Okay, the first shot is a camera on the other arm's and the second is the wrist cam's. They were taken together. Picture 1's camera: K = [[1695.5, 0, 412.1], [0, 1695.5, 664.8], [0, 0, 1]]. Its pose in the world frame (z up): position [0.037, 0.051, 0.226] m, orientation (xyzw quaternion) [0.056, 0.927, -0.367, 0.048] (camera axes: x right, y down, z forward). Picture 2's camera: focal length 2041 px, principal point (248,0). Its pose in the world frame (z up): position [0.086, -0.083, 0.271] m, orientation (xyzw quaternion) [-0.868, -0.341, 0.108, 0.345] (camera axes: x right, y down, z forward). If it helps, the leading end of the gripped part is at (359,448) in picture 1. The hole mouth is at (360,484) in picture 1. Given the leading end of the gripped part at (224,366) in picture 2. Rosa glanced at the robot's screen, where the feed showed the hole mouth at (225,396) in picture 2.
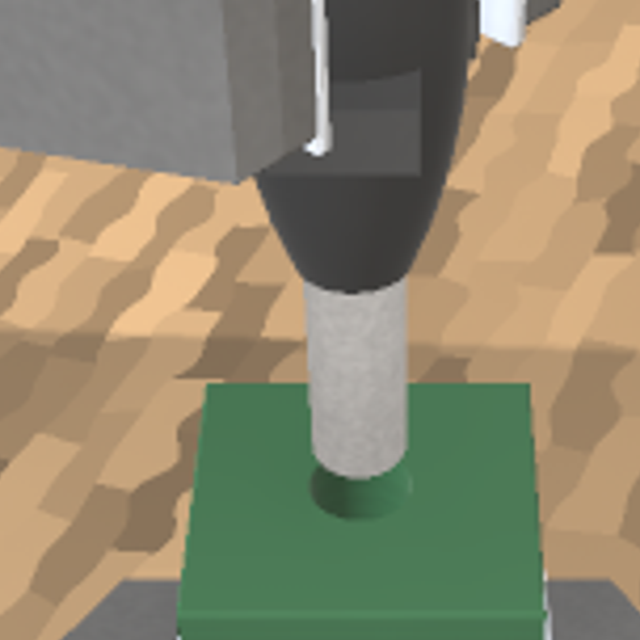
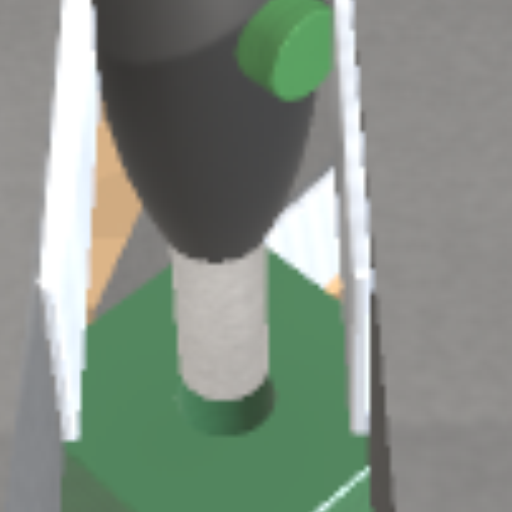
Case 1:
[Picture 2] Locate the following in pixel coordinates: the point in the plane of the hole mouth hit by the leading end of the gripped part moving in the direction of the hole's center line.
(225,396)
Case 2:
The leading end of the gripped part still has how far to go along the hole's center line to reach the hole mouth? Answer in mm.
3.0 mm
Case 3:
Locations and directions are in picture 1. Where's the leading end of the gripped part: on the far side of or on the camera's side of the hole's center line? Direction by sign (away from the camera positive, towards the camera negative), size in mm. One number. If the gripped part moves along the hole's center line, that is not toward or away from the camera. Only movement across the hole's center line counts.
0.0
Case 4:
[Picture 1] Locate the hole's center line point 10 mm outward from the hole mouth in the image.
(356,353)
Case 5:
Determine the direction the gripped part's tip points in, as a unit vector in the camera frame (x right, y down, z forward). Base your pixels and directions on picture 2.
[0.03, 0.75, 0.66]
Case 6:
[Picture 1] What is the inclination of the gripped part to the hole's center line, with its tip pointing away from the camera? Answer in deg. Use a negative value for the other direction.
0
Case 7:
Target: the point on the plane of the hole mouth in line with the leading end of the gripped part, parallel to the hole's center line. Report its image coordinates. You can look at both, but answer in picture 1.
(360,484)
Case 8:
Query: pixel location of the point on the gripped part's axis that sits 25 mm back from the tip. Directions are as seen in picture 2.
(208,77)
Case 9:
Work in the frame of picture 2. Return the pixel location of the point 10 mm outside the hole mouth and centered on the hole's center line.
(220,293)
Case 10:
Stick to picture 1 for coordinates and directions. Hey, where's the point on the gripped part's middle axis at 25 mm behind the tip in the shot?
(347,58)
